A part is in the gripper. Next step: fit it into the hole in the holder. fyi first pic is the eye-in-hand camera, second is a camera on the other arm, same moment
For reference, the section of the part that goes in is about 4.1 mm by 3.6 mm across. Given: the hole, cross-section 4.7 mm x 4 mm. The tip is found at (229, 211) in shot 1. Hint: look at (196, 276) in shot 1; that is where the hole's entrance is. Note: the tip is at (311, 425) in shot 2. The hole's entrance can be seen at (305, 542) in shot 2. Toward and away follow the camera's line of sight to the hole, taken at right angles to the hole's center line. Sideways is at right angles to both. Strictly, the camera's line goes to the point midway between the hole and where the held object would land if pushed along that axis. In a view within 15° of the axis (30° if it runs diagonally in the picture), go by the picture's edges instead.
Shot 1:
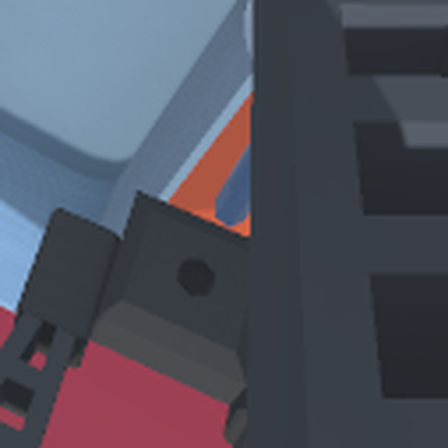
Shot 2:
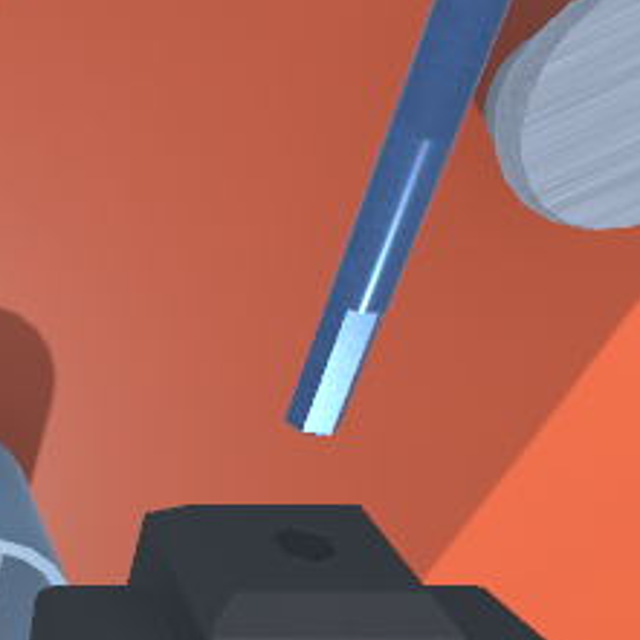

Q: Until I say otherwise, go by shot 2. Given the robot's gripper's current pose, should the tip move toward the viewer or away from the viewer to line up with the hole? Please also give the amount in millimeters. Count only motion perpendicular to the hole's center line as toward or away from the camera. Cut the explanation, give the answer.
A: Toward, 6.6 mm
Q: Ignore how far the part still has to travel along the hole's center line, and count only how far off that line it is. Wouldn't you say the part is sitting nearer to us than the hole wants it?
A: No
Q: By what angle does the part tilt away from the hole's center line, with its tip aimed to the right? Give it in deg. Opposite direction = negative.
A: -1
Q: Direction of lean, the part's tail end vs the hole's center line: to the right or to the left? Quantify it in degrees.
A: Right, 1°
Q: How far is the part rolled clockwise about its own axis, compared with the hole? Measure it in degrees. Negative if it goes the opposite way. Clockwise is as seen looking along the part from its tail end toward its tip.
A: -18
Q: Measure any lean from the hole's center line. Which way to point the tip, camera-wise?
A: Away from the camera.
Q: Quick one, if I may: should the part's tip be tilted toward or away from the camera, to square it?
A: Away
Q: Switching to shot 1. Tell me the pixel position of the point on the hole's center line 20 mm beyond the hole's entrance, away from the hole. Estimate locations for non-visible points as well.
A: (220, 230)
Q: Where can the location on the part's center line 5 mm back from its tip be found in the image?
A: (237, 198)
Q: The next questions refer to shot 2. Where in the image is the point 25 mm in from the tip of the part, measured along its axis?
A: (443, 75)
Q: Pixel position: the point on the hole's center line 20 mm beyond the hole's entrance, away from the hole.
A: (399, 291)
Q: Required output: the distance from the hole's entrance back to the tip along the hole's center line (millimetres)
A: 6.4 mm
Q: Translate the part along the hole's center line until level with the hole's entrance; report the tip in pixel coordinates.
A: (287, 494)
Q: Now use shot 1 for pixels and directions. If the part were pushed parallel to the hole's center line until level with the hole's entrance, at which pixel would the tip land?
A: (221, 226)
